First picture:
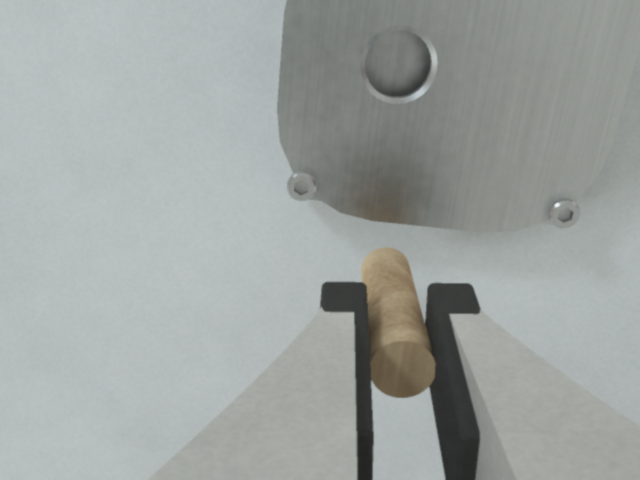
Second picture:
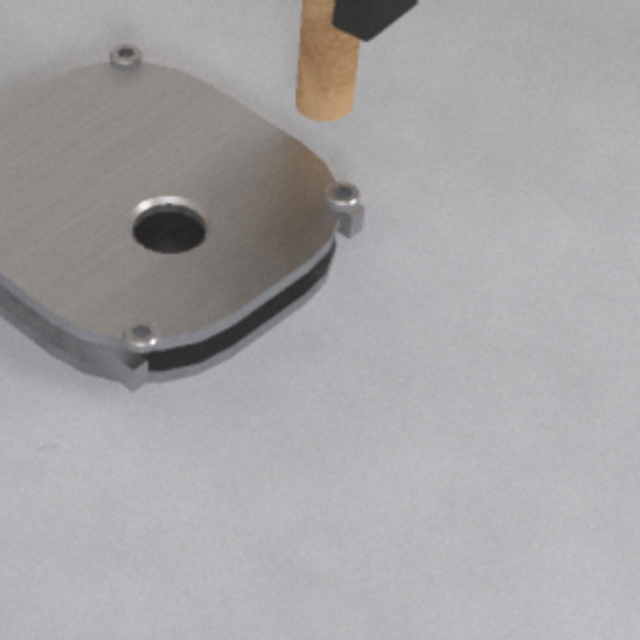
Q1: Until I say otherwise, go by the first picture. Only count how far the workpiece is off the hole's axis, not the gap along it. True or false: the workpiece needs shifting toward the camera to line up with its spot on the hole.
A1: True
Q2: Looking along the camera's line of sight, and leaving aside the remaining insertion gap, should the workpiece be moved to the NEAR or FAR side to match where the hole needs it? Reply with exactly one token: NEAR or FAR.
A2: NEAR
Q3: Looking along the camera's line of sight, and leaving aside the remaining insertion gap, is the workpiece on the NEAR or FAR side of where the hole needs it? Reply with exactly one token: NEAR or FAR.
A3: FAR
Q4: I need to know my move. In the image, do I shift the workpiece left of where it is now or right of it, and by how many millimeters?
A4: Right of it, 10 mm
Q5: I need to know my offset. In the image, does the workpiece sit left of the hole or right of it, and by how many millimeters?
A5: Left of it, 10 mm
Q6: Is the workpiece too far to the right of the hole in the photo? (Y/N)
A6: N
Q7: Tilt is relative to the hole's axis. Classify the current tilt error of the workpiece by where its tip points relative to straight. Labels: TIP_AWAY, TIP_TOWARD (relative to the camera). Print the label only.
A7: TIP_AWAY
